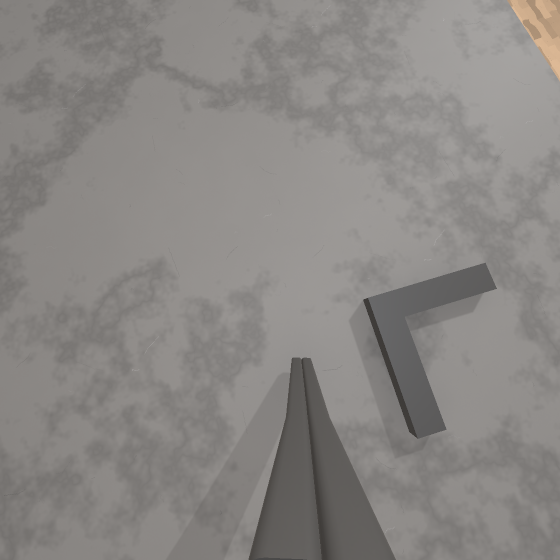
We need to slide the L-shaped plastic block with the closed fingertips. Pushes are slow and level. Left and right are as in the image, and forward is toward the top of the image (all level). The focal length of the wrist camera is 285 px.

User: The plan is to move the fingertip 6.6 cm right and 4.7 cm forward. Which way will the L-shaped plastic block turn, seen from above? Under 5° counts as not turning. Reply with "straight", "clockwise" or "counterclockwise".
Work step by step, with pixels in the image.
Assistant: The push goes from (301, 364) to (410, 283).
In the image, it goes mostly right.
The center of mass is at (418, 330).
The push's line passes above the center of mass.
Pushing right, above the center of mass, turns it clockwise.
Answer: clockwise

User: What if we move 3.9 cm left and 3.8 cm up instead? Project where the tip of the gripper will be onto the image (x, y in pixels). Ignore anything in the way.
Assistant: (217, 374)

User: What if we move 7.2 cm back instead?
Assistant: (302, 508)

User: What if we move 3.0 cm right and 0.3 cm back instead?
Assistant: (355, 371)
